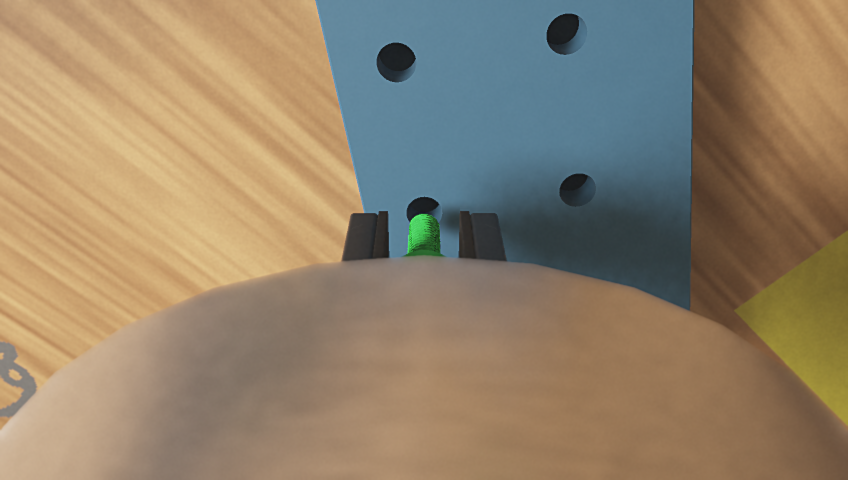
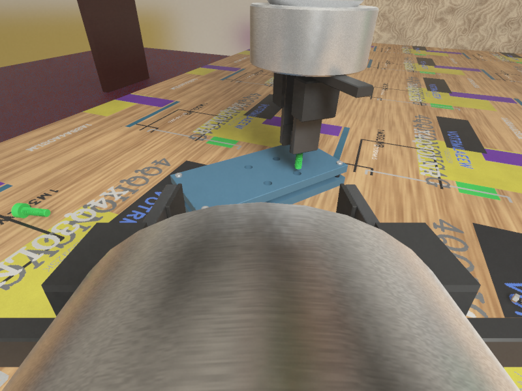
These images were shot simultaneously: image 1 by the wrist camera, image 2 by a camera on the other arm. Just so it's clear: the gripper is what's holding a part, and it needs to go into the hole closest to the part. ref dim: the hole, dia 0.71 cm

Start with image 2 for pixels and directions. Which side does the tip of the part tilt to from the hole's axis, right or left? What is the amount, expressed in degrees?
0°
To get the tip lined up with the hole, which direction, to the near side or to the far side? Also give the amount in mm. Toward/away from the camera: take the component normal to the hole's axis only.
Near side, 0.1 mm
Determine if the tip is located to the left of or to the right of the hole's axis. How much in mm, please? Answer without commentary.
Right, 0.2 mm
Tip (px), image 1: (424,227)
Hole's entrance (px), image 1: (424,213)
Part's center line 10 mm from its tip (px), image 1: (424,252)
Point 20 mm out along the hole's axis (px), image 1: (424,264)
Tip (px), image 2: (297,167)
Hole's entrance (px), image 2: (297,173)
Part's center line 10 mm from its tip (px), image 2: (299,156)
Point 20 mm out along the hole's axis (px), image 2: (299,152)
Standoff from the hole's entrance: 5.6 mm
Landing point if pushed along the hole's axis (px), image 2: (297,173)
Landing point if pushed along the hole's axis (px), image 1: (424,213)
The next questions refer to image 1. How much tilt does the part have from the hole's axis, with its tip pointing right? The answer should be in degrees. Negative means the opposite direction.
0
